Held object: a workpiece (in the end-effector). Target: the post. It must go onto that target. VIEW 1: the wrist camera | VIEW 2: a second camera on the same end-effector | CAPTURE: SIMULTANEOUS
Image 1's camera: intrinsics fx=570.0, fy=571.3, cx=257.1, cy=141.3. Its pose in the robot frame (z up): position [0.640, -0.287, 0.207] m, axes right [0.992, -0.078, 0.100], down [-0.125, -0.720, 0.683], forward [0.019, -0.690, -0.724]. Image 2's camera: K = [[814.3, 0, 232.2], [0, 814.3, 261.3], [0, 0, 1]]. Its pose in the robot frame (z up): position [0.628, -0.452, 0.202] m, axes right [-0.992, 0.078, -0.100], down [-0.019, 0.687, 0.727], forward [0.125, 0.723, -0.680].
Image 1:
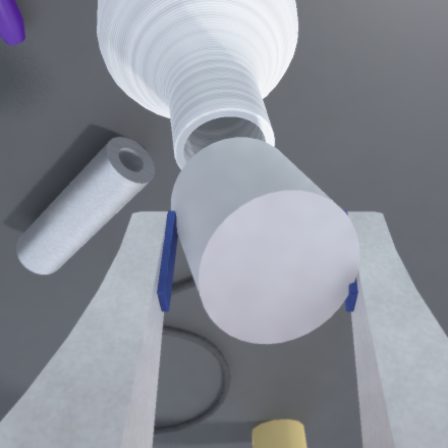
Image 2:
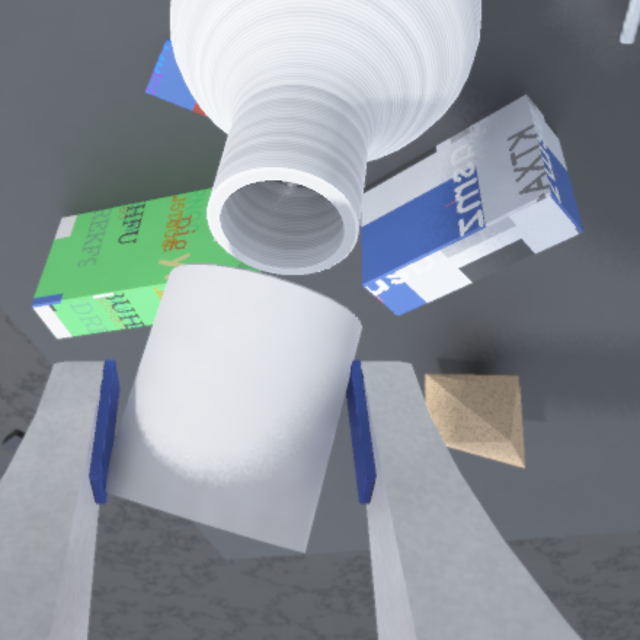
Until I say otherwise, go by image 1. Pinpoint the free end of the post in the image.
[225, 149]
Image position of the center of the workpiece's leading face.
[236, 199]
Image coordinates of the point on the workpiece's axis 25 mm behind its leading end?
[276, 260]
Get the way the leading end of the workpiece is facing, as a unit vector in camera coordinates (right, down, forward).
[-0.28, -0.28, 0.92]
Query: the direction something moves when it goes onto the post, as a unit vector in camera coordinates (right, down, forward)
[-0.18, -0.65, 0.74]
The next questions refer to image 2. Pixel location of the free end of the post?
[281, 226]
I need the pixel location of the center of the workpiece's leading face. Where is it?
[265, 301]
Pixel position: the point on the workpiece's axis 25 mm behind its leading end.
[208, 494]
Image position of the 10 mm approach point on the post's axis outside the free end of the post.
[270, 280]
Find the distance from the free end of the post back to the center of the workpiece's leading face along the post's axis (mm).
14.1 mm
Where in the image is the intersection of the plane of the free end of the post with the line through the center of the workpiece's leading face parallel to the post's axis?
[281, 223]
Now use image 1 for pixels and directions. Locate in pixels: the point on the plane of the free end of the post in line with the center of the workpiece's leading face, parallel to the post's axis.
[225, 151]
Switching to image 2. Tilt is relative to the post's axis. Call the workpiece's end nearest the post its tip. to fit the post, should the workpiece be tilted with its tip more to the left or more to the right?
left
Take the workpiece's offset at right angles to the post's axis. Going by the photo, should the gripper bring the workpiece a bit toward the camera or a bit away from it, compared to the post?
A bit away from the camera, 0.7 mm.
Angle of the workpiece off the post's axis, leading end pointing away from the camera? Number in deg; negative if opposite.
-24
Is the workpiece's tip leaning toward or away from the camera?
It's leaning toward the camera.
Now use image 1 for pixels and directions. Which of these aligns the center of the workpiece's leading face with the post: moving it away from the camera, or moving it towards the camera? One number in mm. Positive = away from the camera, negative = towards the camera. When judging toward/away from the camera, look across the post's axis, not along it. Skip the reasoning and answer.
-0.7
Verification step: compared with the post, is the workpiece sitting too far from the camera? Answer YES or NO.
YES
